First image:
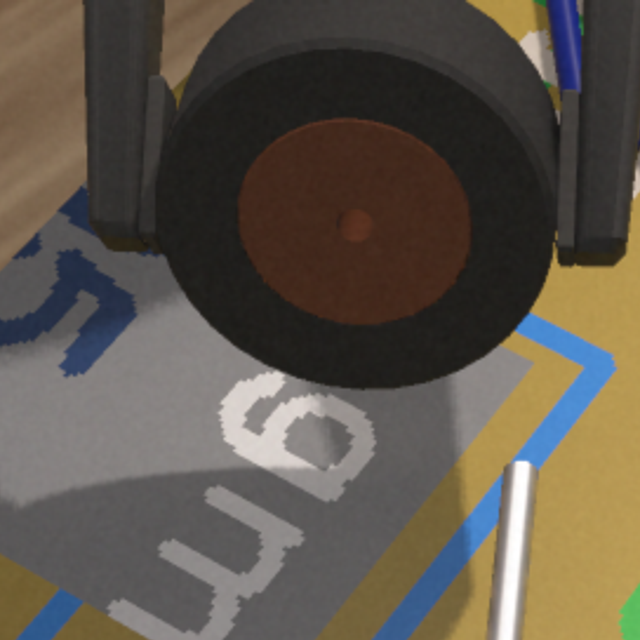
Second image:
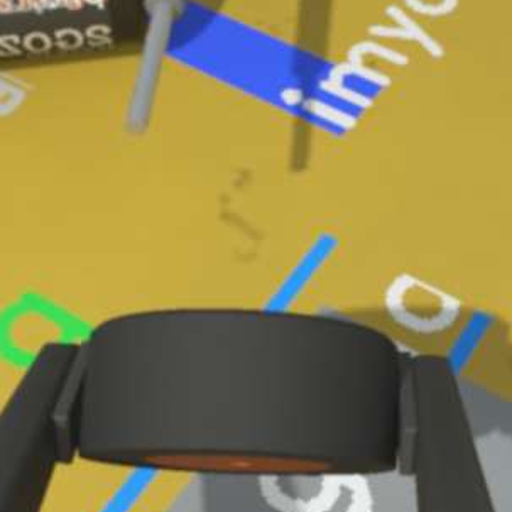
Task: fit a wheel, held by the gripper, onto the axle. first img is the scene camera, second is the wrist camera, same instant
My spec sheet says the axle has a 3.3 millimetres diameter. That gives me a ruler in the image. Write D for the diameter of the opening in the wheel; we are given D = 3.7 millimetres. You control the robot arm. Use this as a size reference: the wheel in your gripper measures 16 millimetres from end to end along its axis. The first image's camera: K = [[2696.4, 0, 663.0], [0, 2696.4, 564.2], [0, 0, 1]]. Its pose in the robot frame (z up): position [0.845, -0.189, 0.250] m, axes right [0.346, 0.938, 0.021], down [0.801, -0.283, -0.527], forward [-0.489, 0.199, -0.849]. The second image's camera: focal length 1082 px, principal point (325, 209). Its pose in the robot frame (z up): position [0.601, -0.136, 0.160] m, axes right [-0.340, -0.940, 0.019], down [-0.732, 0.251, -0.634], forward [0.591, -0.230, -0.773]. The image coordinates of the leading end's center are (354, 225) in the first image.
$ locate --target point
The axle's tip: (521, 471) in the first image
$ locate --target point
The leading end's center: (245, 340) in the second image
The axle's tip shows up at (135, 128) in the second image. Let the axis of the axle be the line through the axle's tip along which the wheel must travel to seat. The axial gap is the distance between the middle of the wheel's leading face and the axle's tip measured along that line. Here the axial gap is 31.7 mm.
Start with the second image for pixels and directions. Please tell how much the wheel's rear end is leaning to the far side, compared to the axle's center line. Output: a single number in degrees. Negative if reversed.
21

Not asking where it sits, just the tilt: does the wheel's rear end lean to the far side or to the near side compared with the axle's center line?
Far side

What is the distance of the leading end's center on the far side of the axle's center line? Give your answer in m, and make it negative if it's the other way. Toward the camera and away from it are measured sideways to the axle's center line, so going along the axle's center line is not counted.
0.002

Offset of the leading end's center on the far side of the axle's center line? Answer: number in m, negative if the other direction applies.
0.002

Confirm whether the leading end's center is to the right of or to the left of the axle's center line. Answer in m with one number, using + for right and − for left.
0.020

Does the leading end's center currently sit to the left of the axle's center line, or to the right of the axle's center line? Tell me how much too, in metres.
Right, 0.020 m
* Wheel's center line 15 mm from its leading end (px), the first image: (369, 154)
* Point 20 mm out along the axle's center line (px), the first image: (538, 297)
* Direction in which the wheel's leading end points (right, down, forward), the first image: [-0.01, 0.59, -0.80]
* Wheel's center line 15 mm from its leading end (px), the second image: (239, 457)
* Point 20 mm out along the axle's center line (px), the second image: (110, 236)
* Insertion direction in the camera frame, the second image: [0.06, -0.77, 0.63]
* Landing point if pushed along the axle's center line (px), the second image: (268, 160)
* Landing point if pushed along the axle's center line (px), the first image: (315, 490)

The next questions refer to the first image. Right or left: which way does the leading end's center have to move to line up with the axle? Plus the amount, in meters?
Right, 0.019 m
